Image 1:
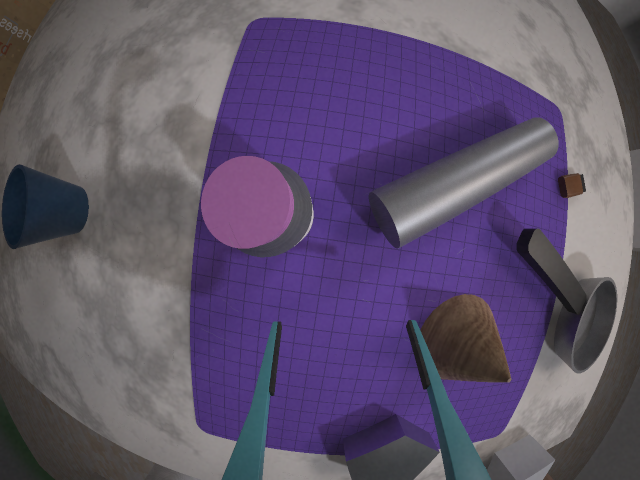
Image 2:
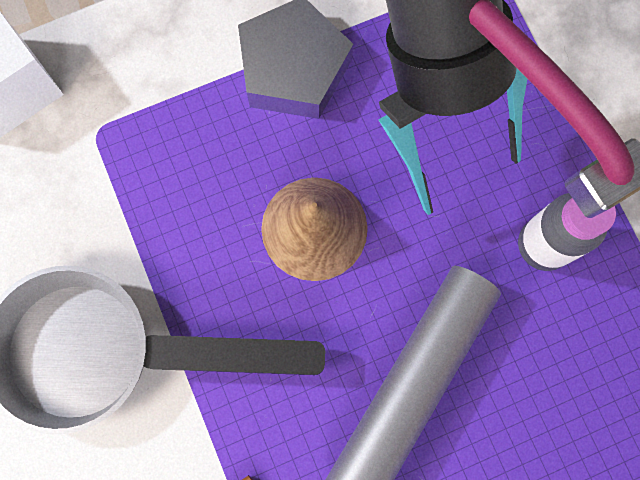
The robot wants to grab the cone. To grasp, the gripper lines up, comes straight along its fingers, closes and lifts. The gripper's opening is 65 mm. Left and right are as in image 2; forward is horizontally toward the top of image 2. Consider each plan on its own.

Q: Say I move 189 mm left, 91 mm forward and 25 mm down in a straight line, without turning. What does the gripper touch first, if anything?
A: The pentagonal solid steel block

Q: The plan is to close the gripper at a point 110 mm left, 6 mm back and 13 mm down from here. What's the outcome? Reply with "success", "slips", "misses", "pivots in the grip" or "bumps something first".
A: slips
